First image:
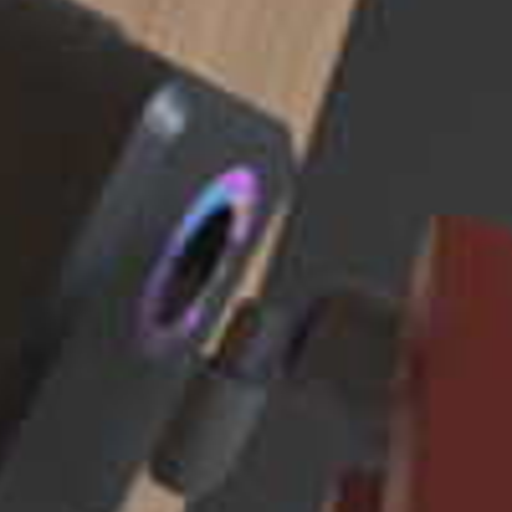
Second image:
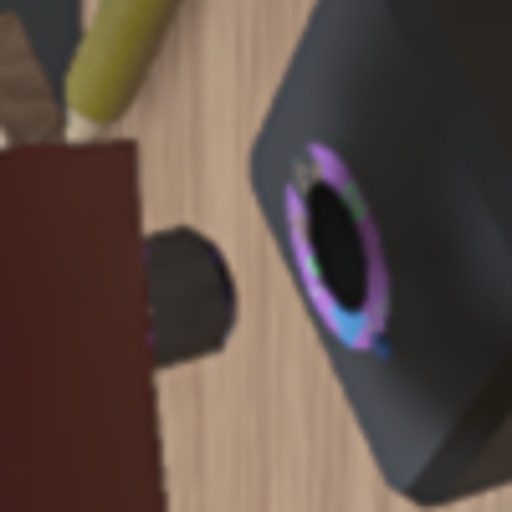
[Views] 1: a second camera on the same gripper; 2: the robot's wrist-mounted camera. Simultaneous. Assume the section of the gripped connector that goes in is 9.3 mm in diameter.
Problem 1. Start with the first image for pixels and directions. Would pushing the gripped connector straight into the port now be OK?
Yes. It's lined up and straight, so slide it straight in.
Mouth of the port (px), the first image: (195, 264)
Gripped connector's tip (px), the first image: (308, 328)
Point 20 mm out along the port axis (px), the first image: (444, 402)
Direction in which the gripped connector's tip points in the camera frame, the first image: [-0.86, -0.48, 0.14]
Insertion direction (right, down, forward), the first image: [-0.87, -0.48, 0.14]
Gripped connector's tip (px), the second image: (218, 283)
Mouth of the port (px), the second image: (336, 247)
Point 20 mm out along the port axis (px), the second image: (74, 324)
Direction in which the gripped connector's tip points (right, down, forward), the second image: [0.93, -0.27, 0.24]
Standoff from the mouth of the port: 9.2 mm
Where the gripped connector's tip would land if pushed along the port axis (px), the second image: (337, 248)
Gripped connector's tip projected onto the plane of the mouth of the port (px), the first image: (194, 264)
